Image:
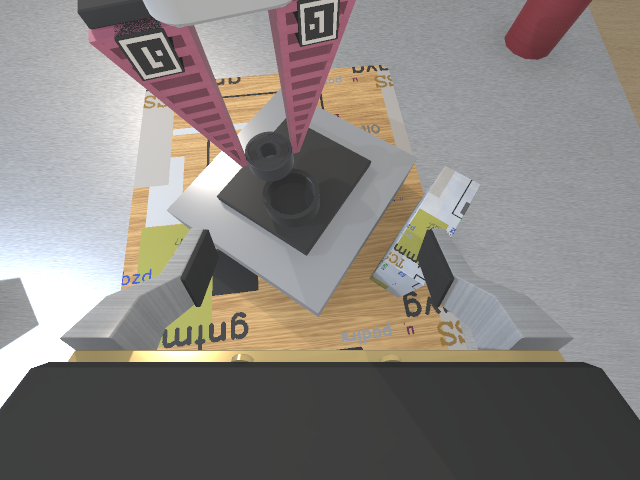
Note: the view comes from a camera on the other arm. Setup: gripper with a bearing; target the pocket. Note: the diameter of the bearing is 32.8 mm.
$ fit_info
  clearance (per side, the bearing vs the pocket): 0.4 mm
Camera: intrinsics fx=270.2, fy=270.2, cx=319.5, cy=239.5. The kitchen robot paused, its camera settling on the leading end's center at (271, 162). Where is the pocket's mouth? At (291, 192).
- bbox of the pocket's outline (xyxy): [267, 172, 314, 214]
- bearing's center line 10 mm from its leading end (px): (269, 153)
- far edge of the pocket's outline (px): (286, 173)
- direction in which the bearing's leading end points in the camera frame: [0.00, 0.33, 0.94]
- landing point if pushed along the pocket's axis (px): (272, 163)
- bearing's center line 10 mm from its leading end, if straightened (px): (269, 153)
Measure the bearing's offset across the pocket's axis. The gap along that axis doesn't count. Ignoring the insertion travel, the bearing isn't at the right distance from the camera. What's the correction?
Bring it closer to the camera.
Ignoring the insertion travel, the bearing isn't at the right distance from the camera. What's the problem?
It's too far from the camera.
